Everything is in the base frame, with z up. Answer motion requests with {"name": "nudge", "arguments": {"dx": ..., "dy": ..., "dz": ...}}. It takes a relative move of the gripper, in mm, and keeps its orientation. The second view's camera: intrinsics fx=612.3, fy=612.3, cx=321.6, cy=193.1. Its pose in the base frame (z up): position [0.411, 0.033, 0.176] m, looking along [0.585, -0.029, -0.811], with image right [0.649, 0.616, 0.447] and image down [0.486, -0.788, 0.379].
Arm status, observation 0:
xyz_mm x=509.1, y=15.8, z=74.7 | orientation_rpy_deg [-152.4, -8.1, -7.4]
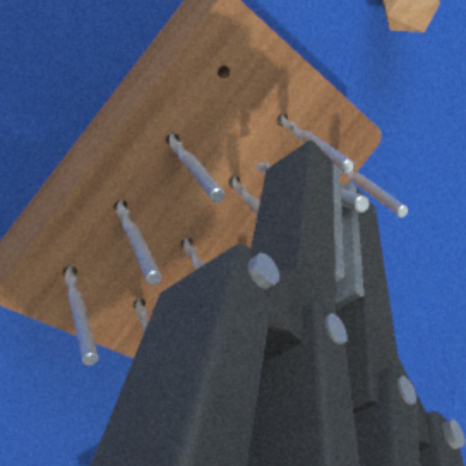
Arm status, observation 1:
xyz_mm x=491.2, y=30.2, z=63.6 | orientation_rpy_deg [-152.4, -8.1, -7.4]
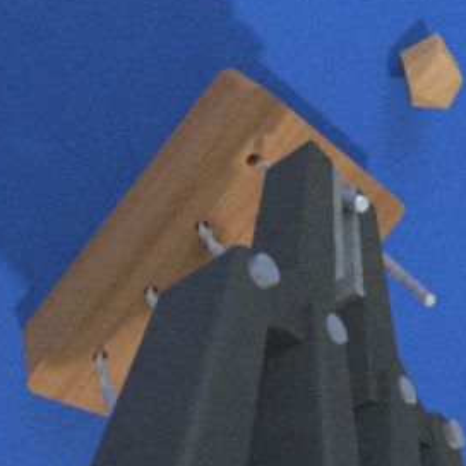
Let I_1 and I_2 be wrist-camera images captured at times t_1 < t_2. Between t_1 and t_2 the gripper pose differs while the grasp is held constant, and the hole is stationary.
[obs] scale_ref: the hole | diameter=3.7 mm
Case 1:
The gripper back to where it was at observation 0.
{"name": "nudge", "arguments": {"dx": 17.9, "dy": -14.4, "dz": 11.1}}
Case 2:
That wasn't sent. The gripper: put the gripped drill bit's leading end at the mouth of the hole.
{"name": "nudge", "arguments": {"dx": -1.6, "dy": -0.3, "dz": -2.5}}
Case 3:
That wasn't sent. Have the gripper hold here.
{"name": "nudge", "arguments": {"dx": 0.0, "dy": 0.0, "dz": 0.0}}
